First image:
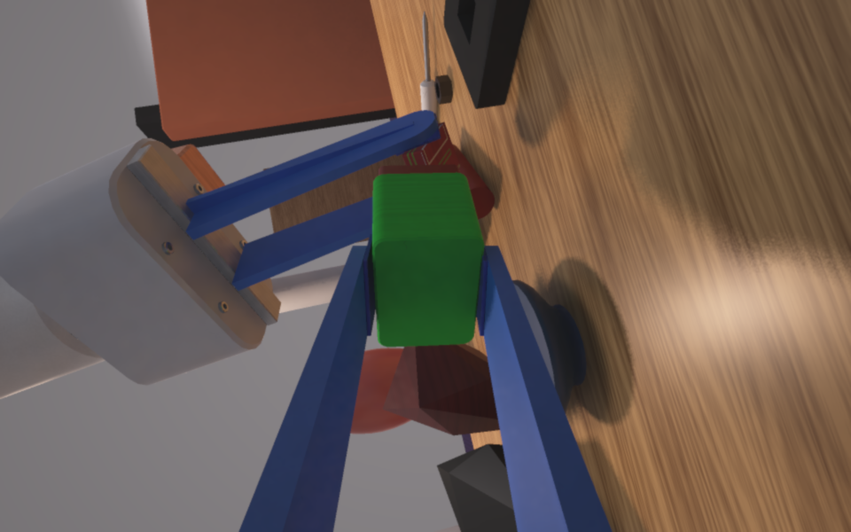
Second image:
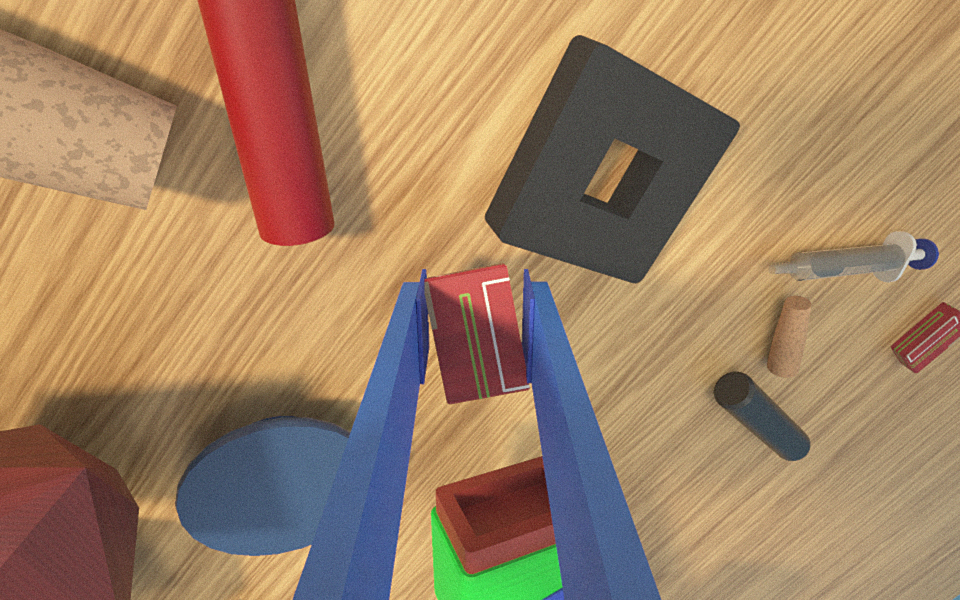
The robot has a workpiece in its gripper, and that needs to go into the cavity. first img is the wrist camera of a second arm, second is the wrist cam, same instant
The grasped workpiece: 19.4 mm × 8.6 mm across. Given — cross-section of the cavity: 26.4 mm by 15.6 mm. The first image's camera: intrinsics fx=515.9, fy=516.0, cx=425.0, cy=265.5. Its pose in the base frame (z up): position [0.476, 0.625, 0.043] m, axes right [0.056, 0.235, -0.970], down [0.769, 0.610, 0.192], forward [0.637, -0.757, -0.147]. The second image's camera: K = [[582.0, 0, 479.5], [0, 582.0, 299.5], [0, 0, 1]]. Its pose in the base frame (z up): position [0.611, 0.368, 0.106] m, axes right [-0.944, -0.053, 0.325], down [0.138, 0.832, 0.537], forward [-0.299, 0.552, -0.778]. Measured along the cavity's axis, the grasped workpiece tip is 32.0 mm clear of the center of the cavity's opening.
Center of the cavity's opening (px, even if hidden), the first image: [418, 214]

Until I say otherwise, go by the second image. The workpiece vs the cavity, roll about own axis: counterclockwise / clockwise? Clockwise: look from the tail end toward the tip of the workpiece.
Clockwise

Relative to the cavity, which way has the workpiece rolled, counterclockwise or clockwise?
Clockwise
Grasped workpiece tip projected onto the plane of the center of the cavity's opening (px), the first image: [427, 228]
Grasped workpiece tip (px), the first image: [421, 177]
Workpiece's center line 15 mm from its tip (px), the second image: [476, 331]

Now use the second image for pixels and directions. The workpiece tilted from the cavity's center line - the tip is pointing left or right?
Right

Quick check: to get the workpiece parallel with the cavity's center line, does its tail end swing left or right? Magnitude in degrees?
12° right
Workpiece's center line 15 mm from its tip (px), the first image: [433, 160]
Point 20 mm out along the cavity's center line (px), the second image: [513, 436]

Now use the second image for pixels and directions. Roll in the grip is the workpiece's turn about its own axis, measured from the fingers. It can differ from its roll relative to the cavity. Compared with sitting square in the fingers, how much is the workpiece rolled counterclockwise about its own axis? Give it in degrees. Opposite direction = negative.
-2

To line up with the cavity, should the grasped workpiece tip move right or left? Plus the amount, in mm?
6.0 mm right

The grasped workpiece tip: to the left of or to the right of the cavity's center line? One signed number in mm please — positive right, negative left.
-6.0
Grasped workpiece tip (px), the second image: [488, 393]

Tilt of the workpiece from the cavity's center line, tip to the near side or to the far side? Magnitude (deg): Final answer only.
18° to the near side

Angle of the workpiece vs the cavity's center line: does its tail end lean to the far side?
Yes
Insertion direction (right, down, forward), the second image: [0.00, 0.91, 0.42]
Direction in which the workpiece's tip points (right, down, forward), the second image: [0.19, 0.98, 0.10]
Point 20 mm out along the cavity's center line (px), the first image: [414, 181]

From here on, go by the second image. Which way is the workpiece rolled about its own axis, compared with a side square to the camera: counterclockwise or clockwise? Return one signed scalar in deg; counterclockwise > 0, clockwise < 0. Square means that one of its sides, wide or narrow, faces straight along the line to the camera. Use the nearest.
-3
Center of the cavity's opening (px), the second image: [511, 499]
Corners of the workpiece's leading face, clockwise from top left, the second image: [452, 396], [525, 382], [527, 390], [450, 404]
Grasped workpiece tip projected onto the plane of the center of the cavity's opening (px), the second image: [488, 497]
